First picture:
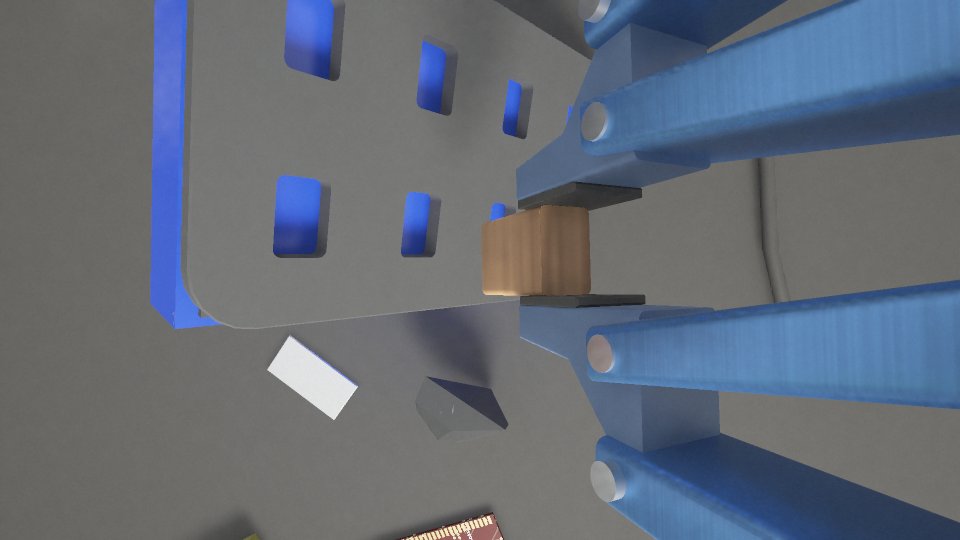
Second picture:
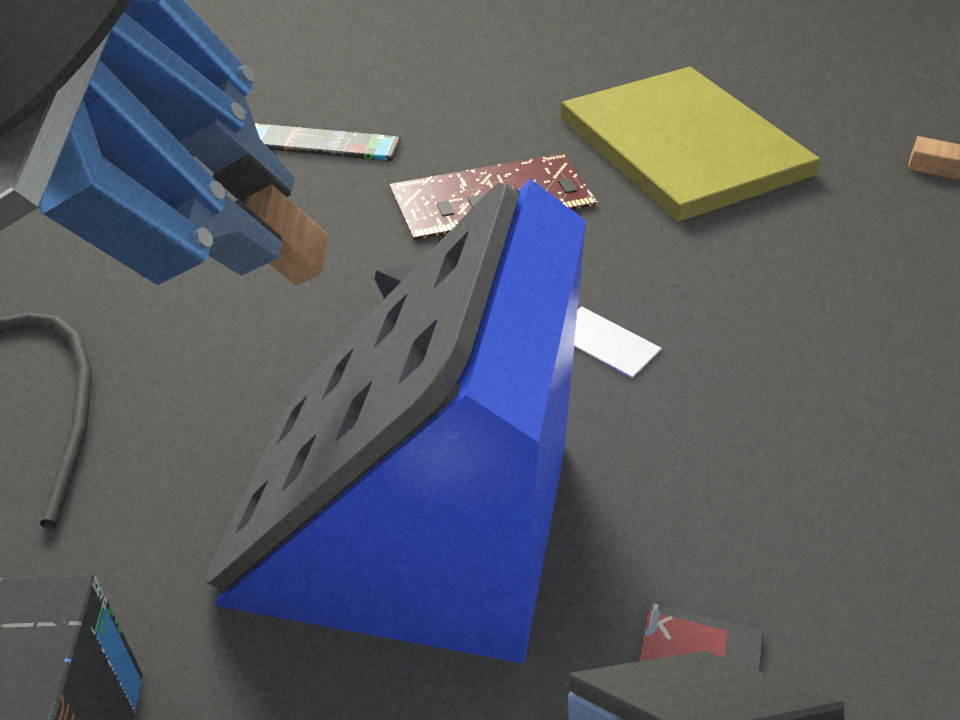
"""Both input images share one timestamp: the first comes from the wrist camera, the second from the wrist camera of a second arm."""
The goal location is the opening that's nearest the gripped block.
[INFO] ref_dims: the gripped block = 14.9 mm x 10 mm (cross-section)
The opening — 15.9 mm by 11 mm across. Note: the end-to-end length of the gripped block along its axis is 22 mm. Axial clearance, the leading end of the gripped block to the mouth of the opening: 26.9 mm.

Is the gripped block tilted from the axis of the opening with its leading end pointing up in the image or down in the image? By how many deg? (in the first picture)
Down, 10°
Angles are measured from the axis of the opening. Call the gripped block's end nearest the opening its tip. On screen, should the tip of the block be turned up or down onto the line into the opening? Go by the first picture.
up
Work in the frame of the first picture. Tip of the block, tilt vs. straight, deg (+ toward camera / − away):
-23°
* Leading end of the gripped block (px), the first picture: [503, 258]
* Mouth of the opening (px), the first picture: [421, 225]
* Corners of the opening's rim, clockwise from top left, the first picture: [407, 191], [442, 195], [434, 257], [400, 257]
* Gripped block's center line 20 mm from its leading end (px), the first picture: [559, 251]
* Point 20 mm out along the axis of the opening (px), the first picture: [479, 238]
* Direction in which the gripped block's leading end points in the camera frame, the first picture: [-0.43, 0.03, 0.90]
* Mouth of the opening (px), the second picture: [390, 320]
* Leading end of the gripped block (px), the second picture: [311, 259]
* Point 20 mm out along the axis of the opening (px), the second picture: [330, 280]
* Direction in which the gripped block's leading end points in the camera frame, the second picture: [0.55, 0.51, 0.66]
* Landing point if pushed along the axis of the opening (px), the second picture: [392, 314]
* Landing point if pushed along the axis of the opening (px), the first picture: [421, 239]
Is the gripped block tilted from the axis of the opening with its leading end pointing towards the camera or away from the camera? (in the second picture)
Away
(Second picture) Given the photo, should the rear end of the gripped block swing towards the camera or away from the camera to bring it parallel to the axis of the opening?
Away
